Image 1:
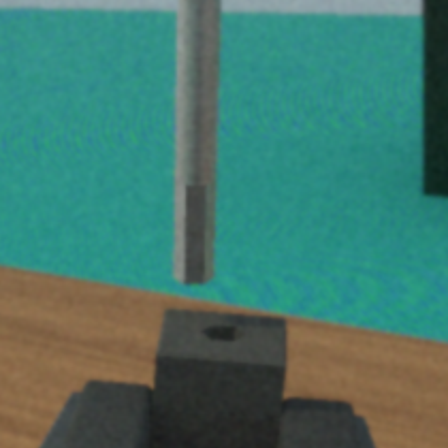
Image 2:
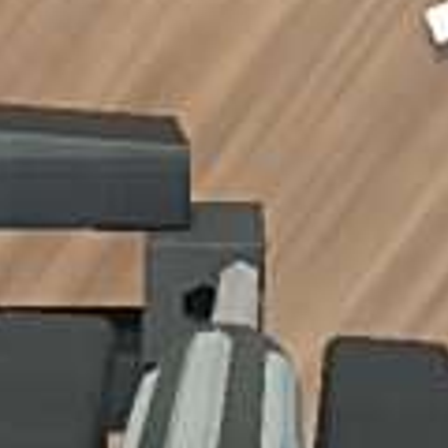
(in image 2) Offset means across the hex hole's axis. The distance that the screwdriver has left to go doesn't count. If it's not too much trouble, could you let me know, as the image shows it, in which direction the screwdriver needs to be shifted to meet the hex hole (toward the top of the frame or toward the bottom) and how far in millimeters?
Toward the bottom of the frame, 3.3 mm

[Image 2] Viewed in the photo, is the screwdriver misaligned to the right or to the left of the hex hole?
Right

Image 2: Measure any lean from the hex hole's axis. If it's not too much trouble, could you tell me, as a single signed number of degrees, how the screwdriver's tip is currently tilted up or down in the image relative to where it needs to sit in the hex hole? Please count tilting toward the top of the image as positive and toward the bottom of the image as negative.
-3°

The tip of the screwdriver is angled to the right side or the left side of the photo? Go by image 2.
It is angled to the right side.

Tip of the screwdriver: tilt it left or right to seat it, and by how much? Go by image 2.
Left by 2°

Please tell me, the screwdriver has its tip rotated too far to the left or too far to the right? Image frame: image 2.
Too far to the right.
